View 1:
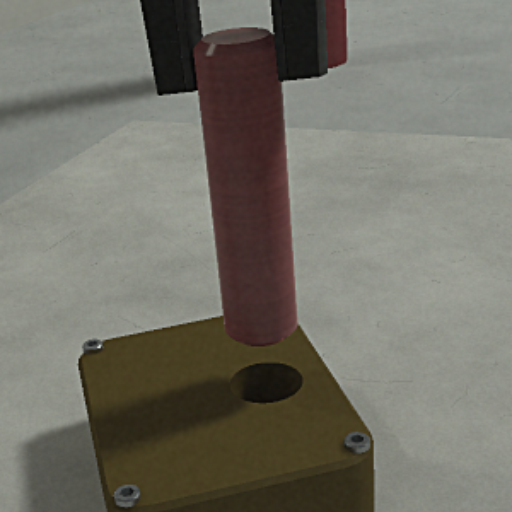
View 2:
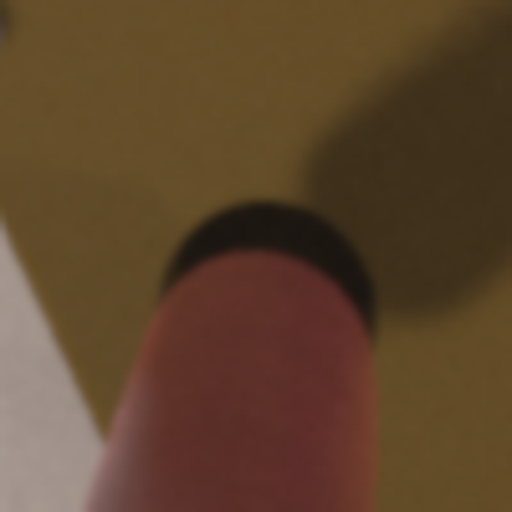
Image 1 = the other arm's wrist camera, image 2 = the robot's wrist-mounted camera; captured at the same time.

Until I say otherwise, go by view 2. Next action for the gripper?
It's lined up and straight, so push it straight in.
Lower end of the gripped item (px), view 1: [261, 331]
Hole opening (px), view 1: [266, 382]
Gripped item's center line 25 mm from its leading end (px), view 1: [254, 246]
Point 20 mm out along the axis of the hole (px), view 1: [260, 319]
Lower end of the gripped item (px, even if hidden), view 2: [258, 370]
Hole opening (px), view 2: [267, 317]
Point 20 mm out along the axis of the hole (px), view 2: [255, 383]
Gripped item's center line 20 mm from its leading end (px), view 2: [244, 448]
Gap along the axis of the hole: 16 mm
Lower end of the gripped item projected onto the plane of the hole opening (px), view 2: [267, 318]
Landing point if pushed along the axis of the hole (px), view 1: [266, 381]
